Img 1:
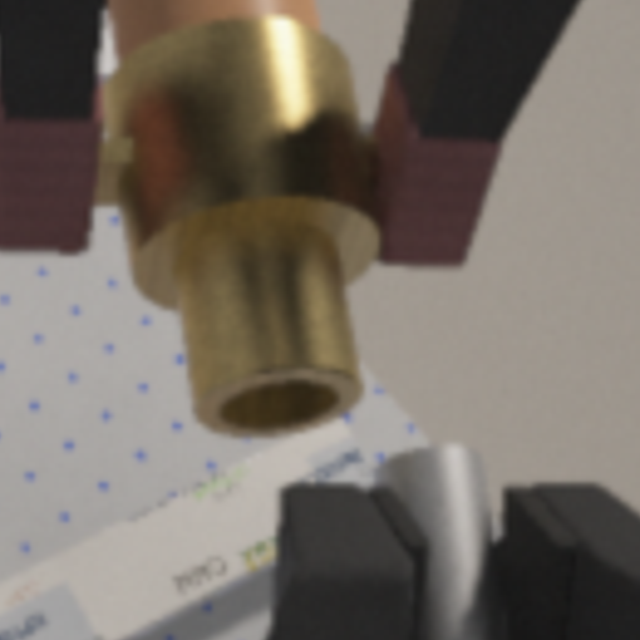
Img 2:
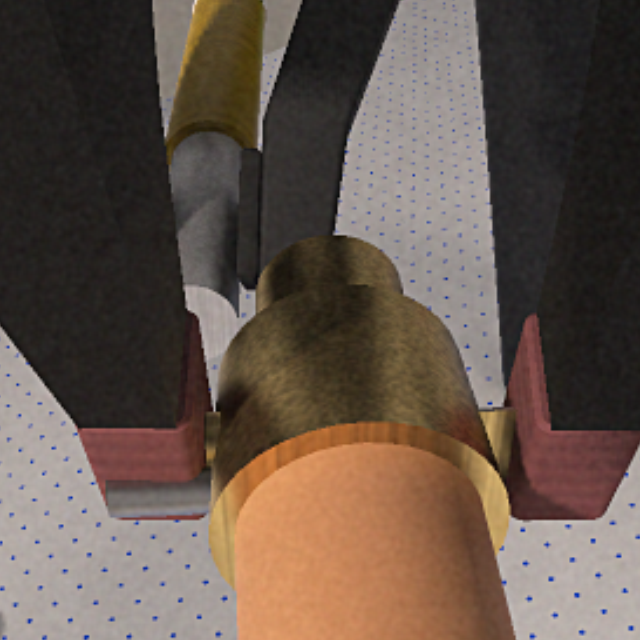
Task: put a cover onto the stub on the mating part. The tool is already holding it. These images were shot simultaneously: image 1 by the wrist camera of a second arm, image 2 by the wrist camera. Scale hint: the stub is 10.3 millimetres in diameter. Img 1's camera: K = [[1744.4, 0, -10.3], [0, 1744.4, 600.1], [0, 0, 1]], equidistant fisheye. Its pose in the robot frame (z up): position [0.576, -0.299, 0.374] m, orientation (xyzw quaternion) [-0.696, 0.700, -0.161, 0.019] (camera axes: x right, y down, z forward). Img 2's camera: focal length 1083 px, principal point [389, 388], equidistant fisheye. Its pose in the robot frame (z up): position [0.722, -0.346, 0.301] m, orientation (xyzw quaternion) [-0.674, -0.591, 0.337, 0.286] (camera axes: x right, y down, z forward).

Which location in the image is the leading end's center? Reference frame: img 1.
[279, 405]
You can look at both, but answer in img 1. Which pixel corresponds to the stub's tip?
[428, 467]
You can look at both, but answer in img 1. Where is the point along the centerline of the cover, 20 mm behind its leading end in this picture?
[246, 206]
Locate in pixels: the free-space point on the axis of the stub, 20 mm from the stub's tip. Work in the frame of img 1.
[399, 272]
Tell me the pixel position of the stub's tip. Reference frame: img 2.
[190, 324]
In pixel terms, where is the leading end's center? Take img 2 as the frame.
[328, 295]
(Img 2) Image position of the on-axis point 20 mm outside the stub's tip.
[178, 454]
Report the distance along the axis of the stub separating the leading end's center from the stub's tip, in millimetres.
4
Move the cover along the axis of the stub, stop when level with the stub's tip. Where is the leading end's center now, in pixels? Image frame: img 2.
[327, 275]
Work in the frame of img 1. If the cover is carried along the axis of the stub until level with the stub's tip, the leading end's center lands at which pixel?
[283, 443]
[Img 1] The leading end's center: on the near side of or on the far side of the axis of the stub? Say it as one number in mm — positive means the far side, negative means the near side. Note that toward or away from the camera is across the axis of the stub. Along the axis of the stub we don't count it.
-10
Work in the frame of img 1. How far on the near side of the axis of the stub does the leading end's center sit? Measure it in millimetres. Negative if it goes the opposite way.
+10
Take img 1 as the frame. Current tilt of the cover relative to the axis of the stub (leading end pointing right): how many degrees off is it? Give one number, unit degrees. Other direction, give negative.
+2.2
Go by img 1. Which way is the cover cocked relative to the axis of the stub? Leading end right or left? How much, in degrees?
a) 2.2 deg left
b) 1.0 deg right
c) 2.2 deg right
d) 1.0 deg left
c
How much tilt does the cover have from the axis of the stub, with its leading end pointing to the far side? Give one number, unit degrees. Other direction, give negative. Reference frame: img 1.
+0.9
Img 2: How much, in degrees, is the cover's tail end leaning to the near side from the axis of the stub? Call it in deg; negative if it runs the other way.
+0.3
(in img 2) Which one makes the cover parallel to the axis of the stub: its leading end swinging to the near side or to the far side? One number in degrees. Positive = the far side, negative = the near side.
-0.3
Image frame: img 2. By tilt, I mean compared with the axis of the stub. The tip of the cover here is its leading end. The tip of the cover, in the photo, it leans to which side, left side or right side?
left
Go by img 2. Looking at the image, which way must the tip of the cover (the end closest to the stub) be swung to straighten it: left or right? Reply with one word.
right
